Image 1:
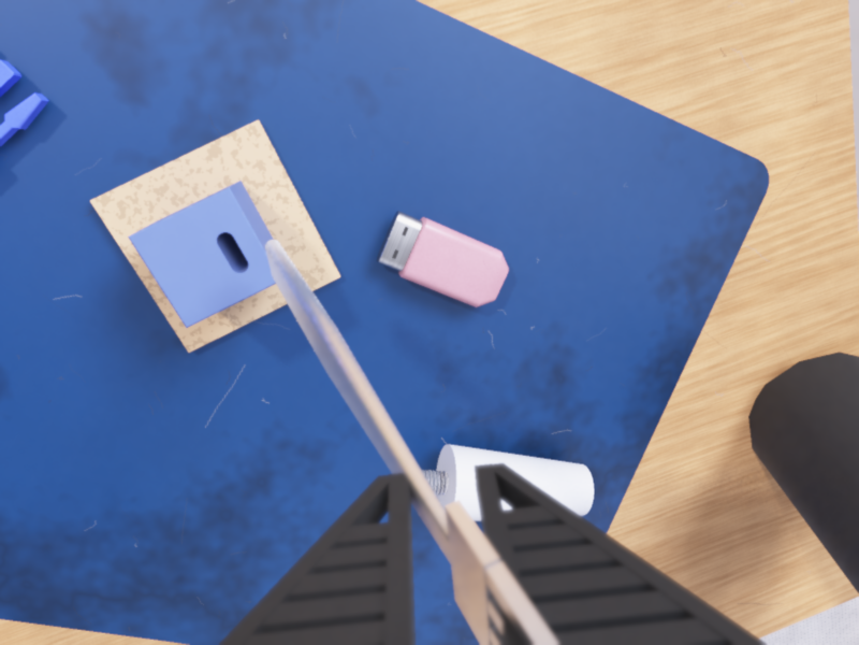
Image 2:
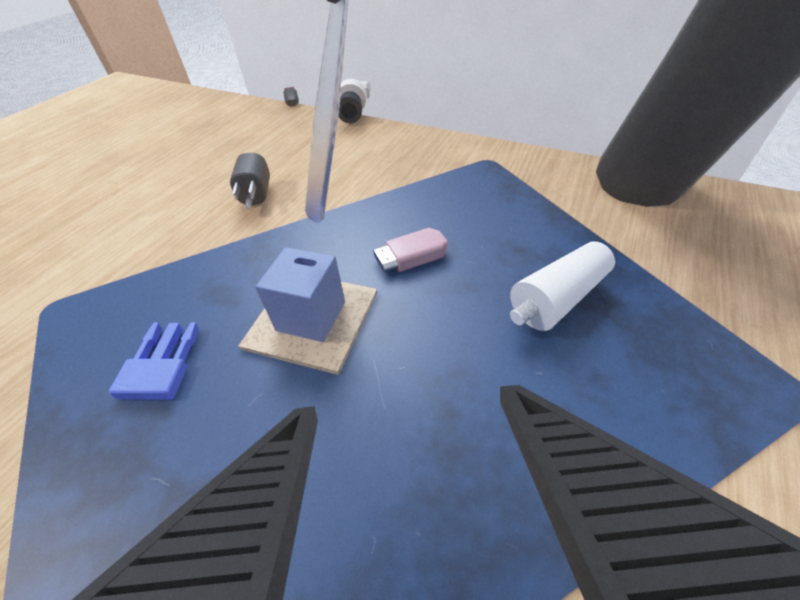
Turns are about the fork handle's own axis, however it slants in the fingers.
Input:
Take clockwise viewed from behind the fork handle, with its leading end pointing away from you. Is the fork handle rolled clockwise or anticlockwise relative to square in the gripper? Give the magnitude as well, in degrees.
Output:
0 deg
